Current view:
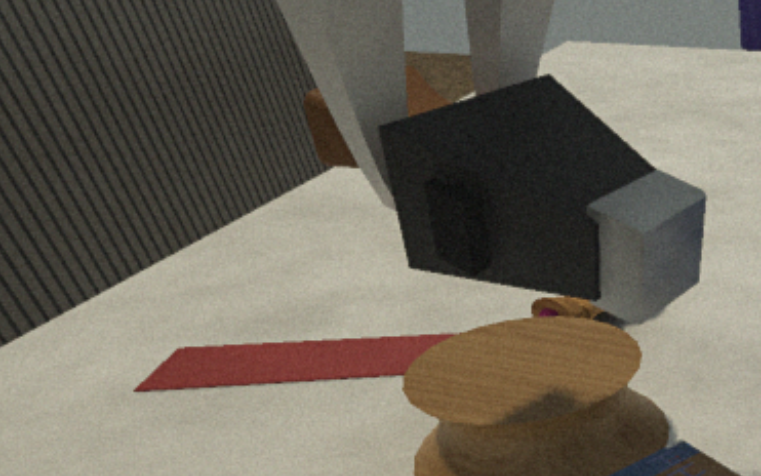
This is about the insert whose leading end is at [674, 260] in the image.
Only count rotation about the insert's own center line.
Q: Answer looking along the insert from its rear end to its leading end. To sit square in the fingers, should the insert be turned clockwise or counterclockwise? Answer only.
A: Counterclockwise
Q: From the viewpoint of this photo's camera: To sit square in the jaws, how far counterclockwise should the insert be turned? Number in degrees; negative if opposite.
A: -4
